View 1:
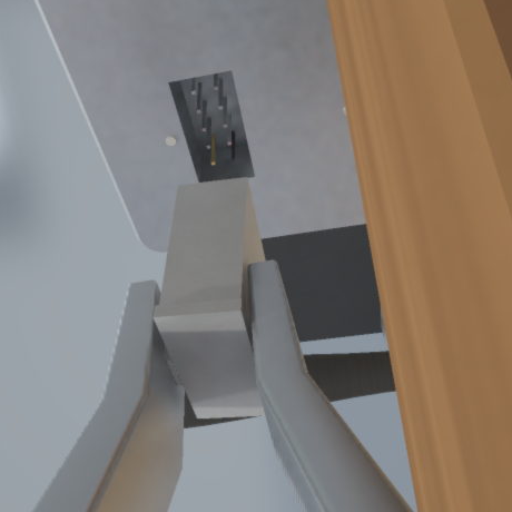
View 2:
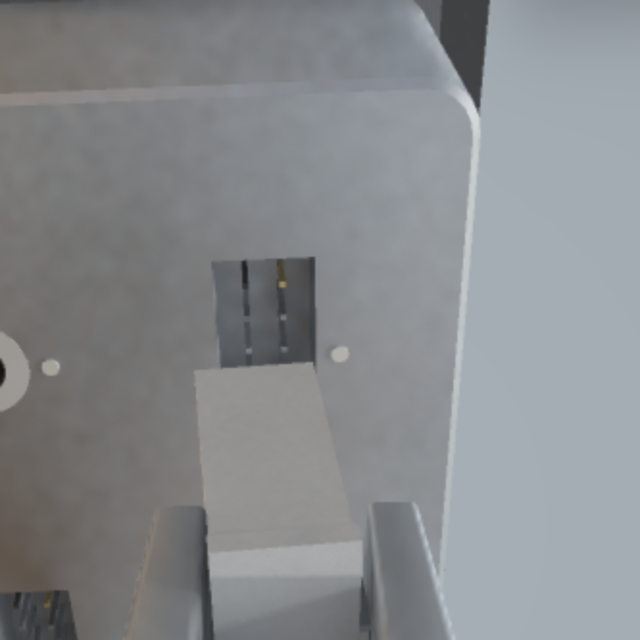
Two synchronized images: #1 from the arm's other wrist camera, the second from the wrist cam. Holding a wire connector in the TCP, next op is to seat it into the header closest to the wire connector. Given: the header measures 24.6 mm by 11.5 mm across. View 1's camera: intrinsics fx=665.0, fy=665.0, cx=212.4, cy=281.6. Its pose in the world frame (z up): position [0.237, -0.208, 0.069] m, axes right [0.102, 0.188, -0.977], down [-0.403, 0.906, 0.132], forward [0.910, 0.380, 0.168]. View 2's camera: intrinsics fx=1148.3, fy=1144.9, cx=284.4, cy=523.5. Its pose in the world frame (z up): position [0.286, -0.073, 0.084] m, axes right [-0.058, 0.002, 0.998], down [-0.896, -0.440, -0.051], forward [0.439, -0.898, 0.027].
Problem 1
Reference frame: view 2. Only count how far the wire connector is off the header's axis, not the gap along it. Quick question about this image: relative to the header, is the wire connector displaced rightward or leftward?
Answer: It's displaced leftward.
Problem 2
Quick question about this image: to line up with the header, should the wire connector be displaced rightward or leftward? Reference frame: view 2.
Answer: It should be displaced rightward.
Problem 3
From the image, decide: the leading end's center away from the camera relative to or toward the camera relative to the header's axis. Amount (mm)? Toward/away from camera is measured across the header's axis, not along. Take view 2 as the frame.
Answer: toward, 2.2 mm
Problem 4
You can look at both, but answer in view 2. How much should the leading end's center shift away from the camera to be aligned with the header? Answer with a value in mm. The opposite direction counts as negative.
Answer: 2.2
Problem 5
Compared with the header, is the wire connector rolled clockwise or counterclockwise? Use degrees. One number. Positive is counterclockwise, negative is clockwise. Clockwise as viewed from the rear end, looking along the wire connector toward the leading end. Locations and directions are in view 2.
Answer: 0
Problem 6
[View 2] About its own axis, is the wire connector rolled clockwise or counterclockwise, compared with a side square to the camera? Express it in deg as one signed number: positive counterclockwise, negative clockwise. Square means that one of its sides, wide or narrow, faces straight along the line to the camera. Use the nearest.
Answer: -5
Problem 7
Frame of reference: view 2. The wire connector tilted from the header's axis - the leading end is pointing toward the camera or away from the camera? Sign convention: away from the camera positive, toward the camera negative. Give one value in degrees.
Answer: -1
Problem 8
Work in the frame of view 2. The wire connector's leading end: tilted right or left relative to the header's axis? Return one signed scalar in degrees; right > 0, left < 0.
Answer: -3
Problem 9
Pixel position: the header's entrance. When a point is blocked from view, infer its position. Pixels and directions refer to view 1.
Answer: (214, 132)
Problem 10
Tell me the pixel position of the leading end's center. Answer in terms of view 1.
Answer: (227, 235)
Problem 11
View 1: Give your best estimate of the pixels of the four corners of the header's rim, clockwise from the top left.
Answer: (168, 82), (231, 70), (255, 176), (199, 185)
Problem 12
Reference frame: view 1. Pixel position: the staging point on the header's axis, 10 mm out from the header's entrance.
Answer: (214, 166)
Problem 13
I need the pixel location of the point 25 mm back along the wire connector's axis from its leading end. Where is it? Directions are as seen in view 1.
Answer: (217, 359)
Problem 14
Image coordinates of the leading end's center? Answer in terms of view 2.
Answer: (257, 469)
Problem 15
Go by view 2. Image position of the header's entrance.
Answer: (267, 356)
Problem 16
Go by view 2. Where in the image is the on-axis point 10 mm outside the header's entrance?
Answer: (270, 401)
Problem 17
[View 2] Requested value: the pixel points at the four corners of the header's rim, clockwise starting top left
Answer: (211, 261), (315, 256), (316, 440), (223, 445)
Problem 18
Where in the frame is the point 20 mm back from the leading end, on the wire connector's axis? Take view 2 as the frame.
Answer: (278, 607)
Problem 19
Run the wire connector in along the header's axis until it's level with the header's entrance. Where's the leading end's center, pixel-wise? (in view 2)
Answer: (249, 341)
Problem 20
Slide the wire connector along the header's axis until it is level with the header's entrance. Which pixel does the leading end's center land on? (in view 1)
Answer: (226, 139)
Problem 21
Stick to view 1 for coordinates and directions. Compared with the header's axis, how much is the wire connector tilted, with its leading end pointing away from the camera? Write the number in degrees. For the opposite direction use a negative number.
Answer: 0
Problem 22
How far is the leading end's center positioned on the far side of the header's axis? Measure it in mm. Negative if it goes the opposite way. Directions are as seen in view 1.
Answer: 1.7
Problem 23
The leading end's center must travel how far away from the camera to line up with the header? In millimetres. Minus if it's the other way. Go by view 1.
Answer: -1.7
